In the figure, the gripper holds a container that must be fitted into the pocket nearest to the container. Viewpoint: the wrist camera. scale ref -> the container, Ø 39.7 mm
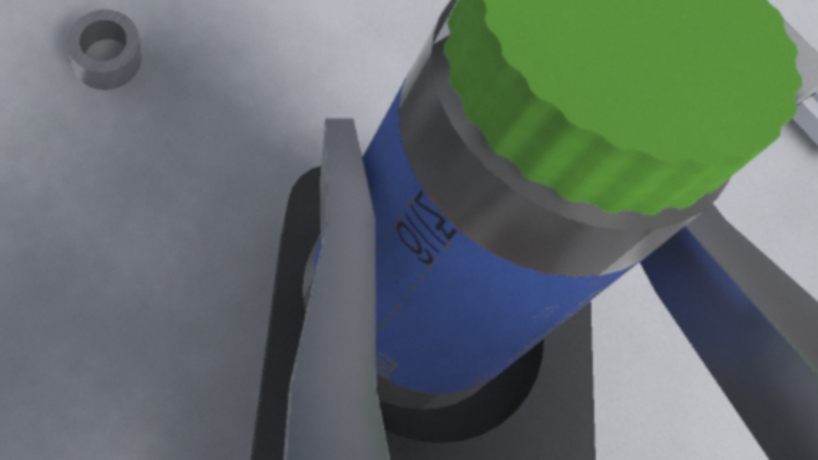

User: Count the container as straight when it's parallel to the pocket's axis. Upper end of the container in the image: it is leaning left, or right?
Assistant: right
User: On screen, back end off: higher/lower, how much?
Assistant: Higher, 6°
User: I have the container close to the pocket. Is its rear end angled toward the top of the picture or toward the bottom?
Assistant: Top
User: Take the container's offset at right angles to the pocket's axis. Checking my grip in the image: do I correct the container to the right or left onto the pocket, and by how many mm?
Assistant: Right, 6.7 mm
